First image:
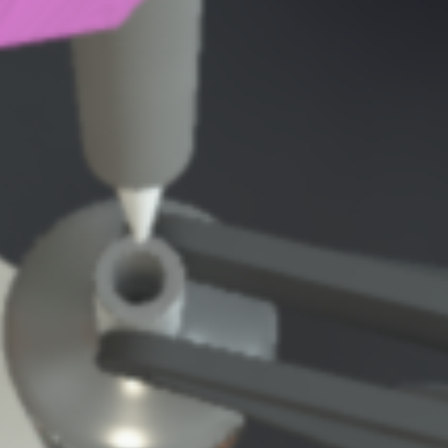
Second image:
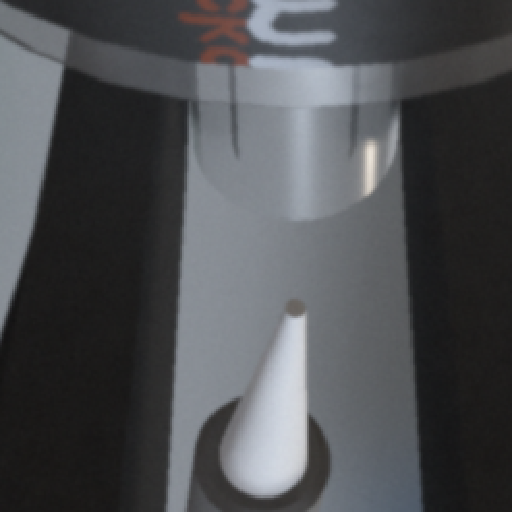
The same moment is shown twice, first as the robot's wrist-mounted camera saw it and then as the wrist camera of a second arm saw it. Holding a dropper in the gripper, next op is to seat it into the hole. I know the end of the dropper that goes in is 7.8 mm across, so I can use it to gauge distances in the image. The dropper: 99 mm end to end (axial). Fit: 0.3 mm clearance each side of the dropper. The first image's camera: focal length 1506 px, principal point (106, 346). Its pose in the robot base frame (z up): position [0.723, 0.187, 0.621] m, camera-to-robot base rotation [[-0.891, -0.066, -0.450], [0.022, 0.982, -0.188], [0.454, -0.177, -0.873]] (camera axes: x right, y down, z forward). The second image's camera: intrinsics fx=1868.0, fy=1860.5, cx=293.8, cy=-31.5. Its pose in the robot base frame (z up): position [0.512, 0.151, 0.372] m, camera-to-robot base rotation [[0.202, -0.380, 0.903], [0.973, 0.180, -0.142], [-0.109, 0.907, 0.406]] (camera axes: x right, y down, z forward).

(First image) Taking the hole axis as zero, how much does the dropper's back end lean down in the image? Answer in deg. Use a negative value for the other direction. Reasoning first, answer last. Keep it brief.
Tip at (140, 236)
50 mm back along its center line: (135, 57)
If it were straight, that would be at (140, 105)
The difference has a component of 48.6 px up in the image
At about 9.59 px/mm, that's 48.6 / 9.59 = 5.1 mm
Its back end leans asin(5.1 / 50) = 6° that way, so its tip points down in the image
So: -6
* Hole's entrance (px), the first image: (138, 277)
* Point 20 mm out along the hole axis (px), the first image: (138, 242)
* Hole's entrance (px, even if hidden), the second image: (294, 135)
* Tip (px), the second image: (295, 308)
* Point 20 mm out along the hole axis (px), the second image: (294, 281)
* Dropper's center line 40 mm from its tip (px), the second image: (253, 499)
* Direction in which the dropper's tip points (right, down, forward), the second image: [0.10, -0.59, -0.80]
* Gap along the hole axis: 23.6 mm
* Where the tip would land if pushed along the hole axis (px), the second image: (295, 139)
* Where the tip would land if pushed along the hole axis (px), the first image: (140, 278)
